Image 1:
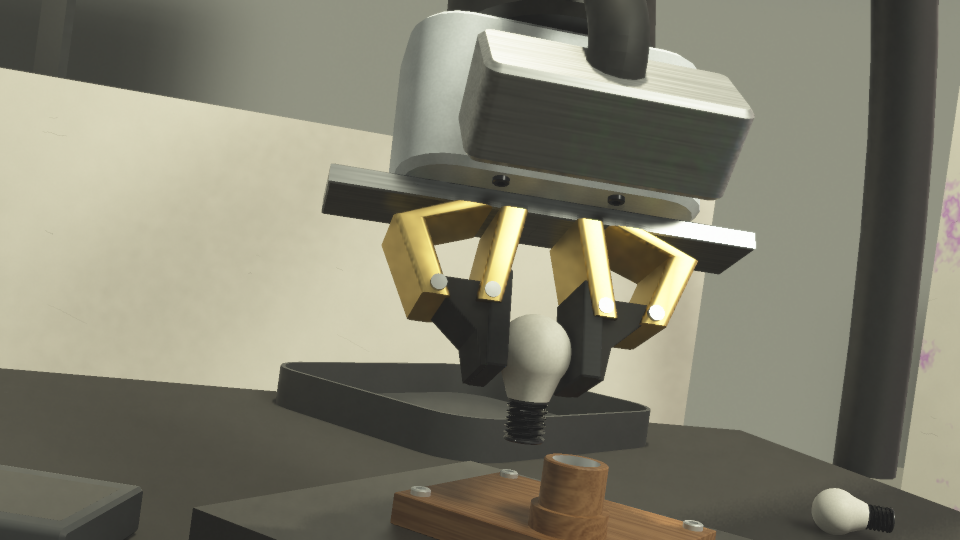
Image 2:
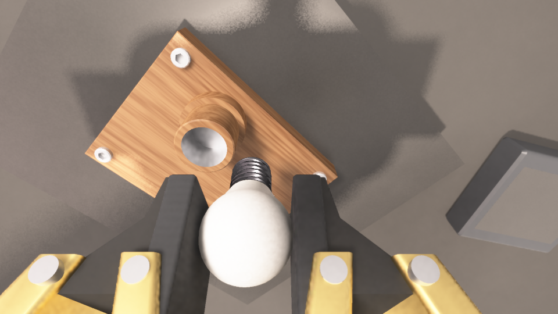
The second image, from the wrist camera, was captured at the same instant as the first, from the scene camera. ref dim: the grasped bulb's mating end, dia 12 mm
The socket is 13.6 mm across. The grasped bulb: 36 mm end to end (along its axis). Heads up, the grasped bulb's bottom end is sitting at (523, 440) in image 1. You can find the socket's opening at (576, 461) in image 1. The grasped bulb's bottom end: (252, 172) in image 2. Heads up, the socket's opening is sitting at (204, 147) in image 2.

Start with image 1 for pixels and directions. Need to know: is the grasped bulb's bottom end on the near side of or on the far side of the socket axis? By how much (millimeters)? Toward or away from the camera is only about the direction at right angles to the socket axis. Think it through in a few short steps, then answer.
Image 1: leading end at (523, 440), socket at (576, 461)
Image 2: leading end at (252, 172), socket at (204, 147)
Let g be the gap along the axis, d the offset away from image 1's camera, and s the offset to the right in image 1
s ≈ -15.6 mm
In image 1 it looks 3.2 mm out along the axis: 0.98 g + 0.19 d + 0.01 s = 3.2
In image 2 it looks 1.3 mm out along the axis: 0.53 g + 0.84 d + 0.16 s = 1.3
Solving: g = 2.9 mm, d = 2.7 mm
=> 2.7 mm to the far side
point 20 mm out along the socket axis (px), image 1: (586, 390)
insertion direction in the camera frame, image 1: [-0.14, 0.99, 0.02]
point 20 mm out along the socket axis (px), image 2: (186, 188)
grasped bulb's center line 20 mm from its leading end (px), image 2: (248, 218)
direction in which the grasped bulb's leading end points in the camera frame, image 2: [-0.04, -0.52, 0.85]
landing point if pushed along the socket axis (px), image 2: (252, 167)
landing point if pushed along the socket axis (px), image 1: (522, 450)

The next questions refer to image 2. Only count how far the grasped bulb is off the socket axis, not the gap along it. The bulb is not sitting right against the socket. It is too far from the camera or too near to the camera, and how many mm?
Too far from the camera, by 2.4 mm.
